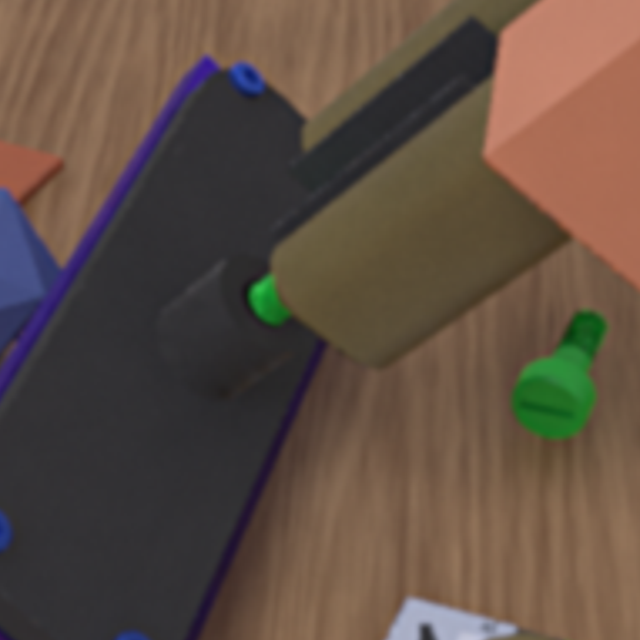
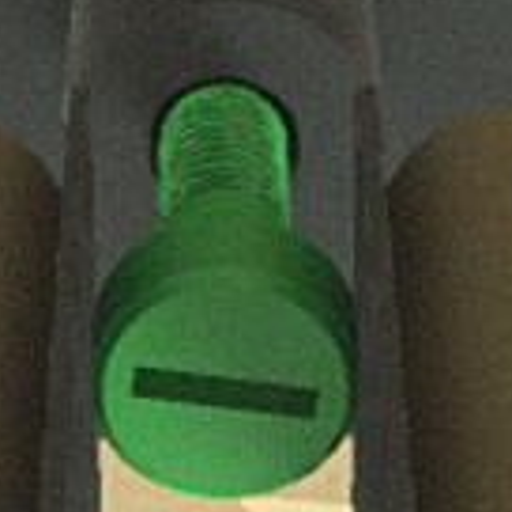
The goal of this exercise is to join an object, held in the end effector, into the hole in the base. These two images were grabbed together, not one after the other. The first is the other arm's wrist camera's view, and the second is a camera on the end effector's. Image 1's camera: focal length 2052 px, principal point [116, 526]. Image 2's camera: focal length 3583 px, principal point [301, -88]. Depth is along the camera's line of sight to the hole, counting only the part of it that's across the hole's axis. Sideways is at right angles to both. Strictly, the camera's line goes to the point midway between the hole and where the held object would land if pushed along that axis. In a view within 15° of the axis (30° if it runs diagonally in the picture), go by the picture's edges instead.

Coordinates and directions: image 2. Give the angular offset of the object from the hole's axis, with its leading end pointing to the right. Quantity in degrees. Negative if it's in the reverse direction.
0
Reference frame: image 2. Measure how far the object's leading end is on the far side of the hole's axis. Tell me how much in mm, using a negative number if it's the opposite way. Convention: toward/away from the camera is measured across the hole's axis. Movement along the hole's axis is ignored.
-1
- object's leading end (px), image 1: [267, 305]
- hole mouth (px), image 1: [263, 303]
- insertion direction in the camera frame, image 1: [-0.60, 0.43, 0.67]
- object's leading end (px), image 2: [223, 138]
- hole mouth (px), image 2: [224, 147]
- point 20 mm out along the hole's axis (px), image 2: [225, 374]
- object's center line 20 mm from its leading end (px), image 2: [225, 363]
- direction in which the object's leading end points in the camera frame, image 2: [-0.02, -0.41, 0.91]
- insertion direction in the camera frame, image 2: [-0.02, -0.42, 0.91]
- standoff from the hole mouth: 0 mm
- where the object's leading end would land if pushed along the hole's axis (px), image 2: [223, 136]
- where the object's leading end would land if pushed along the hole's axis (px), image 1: [267, 305]
